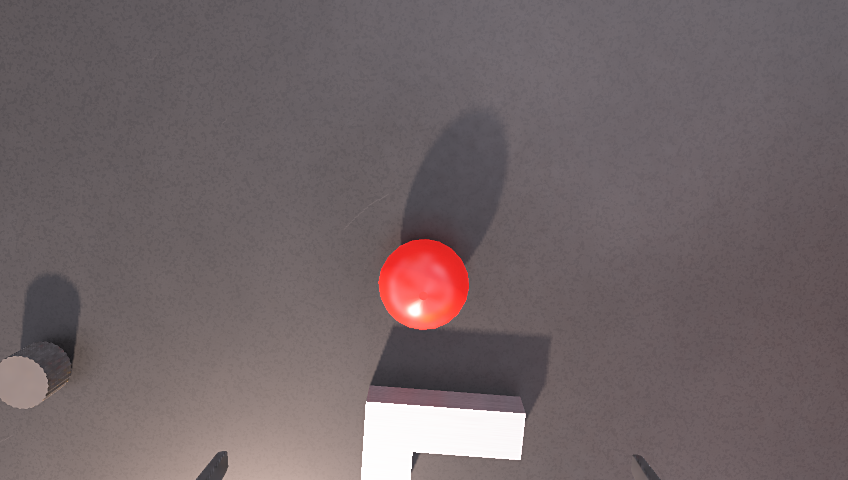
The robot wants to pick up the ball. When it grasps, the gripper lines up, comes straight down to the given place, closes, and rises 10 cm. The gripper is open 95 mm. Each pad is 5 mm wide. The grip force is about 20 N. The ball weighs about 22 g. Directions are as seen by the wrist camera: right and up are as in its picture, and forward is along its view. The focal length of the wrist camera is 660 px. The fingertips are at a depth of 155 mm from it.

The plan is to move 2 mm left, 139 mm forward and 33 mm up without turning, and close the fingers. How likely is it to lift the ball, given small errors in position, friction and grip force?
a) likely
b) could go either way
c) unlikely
b

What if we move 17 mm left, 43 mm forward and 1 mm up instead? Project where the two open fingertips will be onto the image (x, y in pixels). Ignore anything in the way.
(213, 409) and (529, 412)

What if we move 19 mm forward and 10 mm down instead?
(249, 473) and (608, 476)

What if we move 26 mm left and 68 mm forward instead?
(211, 393) and (492, 395)
